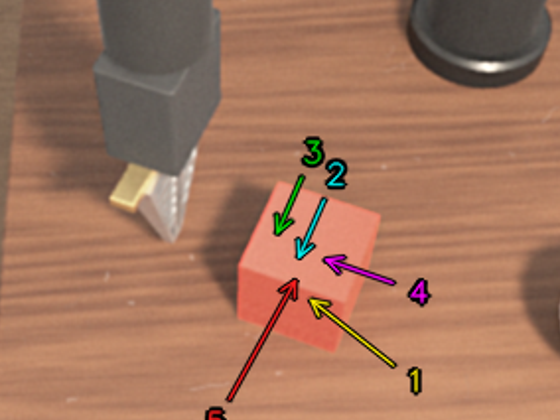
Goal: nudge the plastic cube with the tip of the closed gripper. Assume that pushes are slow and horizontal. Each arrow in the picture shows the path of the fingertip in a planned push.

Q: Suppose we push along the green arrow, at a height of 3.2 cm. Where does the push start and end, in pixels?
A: From (301, 177) to (277, 232)

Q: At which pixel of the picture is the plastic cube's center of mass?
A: (306, 268)

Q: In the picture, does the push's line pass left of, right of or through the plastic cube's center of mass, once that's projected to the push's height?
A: Left of it

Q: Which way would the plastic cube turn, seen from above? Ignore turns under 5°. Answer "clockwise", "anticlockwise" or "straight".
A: anticlockwise
